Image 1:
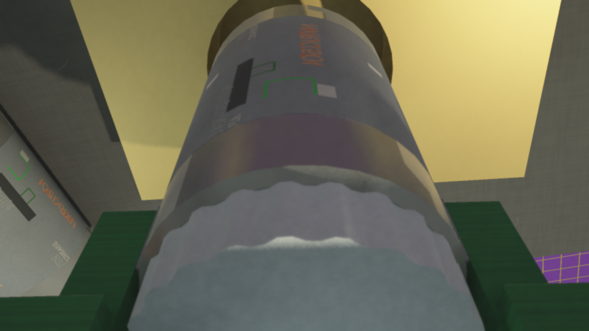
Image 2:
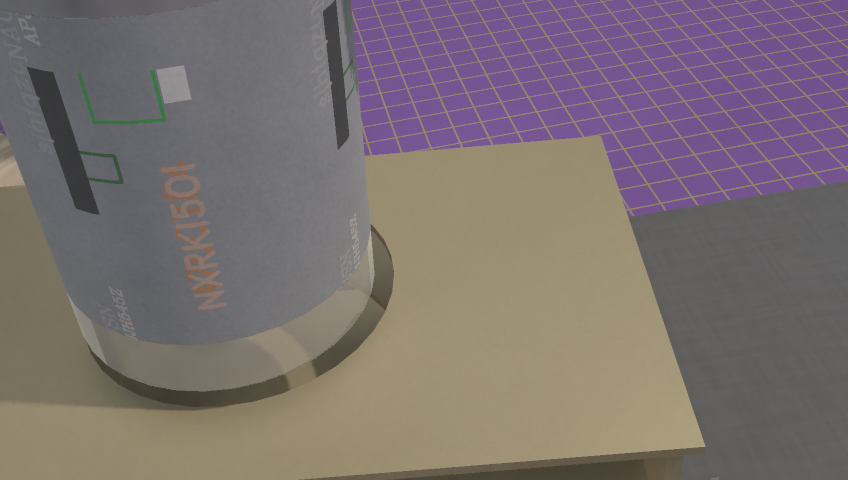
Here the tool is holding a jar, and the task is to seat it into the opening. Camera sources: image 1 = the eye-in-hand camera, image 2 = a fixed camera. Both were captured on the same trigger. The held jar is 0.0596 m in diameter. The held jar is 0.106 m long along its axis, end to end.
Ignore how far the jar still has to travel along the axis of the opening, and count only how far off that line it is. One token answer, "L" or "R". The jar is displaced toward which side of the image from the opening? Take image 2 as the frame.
L
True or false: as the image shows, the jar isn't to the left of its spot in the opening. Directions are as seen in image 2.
False
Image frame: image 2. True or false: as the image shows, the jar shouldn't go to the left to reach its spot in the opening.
True
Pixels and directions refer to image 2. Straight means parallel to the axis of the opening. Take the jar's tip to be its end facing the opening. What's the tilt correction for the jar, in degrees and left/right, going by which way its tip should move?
2.3° right
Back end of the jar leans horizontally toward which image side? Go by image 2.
Right
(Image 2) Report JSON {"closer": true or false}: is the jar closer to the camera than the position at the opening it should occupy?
{"closer": true}
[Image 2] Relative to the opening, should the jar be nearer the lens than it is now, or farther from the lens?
Farther
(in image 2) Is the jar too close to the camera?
Yes.
